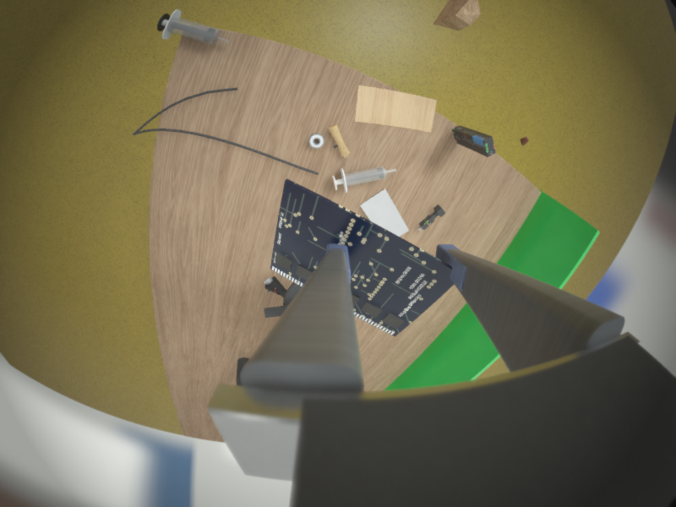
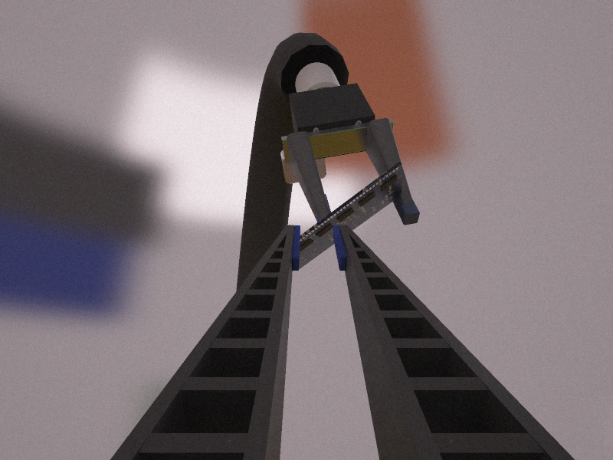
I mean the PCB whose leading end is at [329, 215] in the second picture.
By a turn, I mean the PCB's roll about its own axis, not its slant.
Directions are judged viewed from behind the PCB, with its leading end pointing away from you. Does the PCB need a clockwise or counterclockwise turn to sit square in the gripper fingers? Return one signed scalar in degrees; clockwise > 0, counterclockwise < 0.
-24
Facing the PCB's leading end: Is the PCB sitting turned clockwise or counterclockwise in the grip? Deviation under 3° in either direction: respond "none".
counterclockwise
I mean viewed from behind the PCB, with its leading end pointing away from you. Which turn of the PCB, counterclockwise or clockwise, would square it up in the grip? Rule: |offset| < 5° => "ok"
counterclockwise
